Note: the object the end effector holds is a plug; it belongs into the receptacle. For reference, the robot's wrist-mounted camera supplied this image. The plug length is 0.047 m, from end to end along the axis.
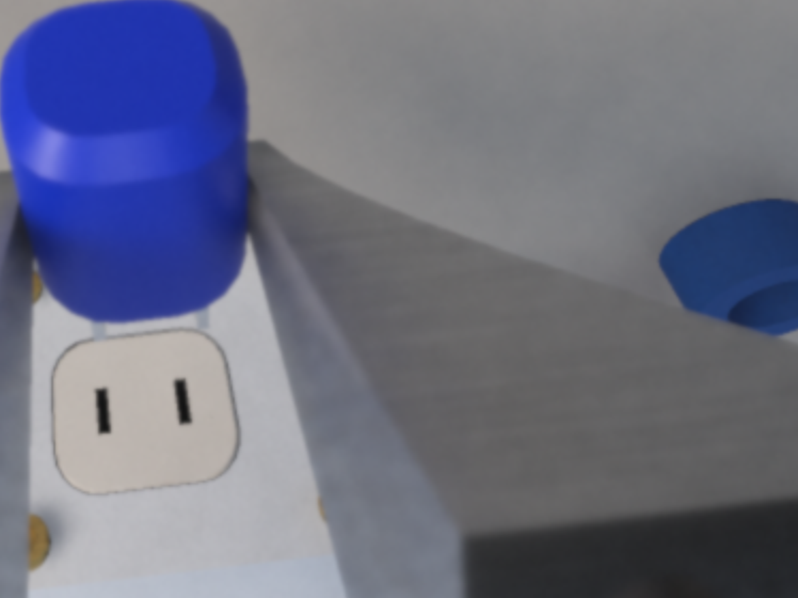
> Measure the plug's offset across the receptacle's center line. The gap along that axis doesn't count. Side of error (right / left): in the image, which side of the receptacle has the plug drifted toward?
Right
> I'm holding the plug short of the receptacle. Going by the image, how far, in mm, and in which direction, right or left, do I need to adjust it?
2.7 mm, left
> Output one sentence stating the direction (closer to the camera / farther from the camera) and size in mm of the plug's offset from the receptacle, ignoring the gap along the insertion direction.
The plug is 6.2 mm closer to the camera.
